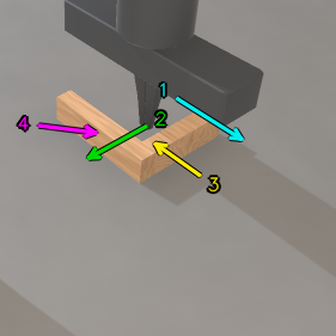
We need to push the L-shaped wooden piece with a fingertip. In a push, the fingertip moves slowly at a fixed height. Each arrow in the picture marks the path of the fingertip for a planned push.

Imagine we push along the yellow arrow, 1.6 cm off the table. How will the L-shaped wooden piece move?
It slides along with almost no turn.
